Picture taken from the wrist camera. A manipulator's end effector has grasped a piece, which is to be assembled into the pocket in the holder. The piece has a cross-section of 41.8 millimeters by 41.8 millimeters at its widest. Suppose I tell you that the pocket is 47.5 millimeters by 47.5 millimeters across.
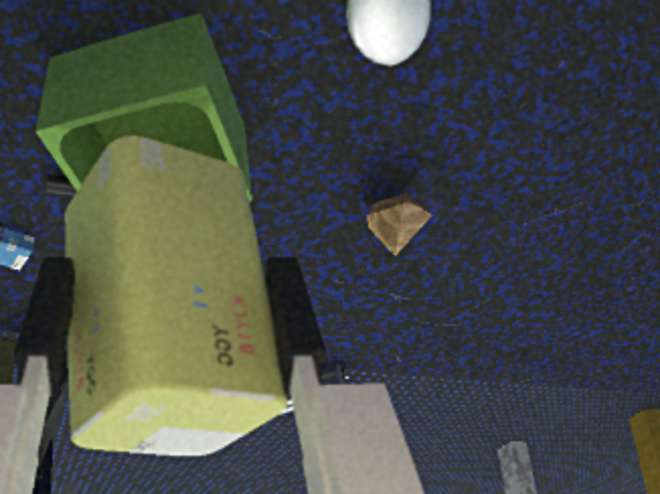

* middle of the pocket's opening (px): (149, 166)
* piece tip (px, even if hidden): (152, 194)
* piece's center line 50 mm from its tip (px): (169, 353)
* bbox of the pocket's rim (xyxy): [47, 94, 242, 226]
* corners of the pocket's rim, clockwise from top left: (47, 135), (199, 94), (242, 197), (109, 226)
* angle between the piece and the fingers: 27.7°
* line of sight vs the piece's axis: 51.4°
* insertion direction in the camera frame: [0.00, -0.83, 0.55]
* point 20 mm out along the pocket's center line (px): (148, 216)
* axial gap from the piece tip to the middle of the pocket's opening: 19 mm
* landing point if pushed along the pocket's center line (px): (153, 146)
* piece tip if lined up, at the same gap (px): (148, 215)

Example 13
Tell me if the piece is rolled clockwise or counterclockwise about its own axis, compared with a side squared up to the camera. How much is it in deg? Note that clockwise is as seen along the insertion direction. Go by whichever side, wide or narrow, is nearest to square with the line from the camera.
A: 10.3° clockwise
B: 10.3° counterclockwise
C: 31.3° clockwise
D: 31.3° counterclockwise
C

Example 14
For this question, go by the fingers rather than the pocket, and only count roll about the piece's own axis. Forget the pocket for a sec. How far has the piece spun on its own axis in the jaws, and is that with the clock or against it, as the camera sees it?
28.8 degrees with the clock

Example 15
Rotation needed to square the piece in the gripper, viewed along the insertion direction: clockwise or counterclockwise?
Counterclockwise

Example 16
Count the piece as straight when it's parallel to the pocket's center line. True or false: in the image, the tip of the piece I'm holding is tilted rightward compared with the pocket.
False

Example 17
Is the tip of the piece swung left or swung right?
It's swung left.

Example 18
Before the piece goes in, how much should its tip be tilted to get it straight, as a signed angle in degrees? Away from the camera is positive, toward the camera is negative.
+1.7°

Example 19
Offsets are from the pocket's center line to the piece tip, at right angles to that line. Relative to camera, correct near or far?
Far

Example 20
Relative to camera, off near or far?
Near
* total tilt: 5.8°
